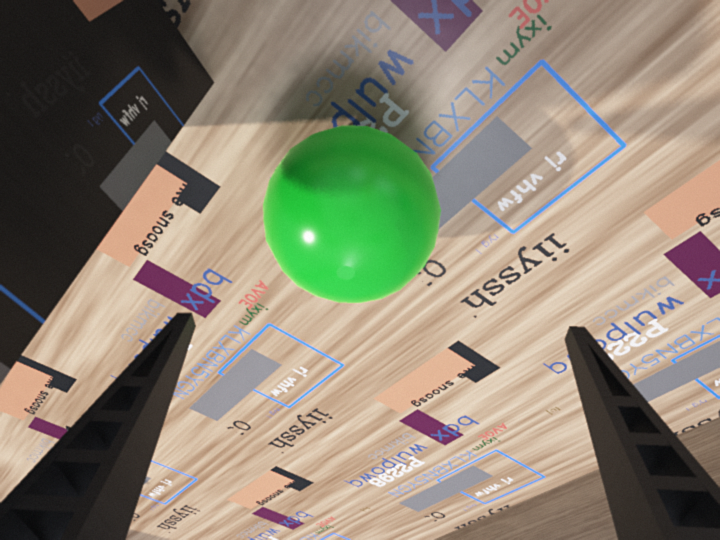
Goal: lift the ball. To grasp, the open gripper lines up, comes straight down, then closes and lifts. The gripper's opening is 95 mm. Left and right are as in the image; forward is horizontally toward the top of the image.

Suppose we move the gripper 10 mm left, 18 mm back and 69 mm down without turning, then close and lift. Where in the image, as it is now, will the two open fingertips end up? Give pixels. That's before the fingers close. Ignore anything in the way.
(230, 221) and (480, 228)

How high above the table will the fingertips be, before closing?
36 mm

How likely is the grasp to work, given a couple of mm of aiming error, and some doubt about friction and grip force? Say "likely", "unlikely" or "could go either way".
likely

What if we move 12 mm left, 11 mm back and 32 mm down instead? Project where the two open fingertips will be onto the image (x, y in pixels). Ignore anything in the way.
(193, 269) and (493, 279)

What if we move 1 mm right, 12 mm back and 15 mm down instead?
(219, 312) and (545, 323)
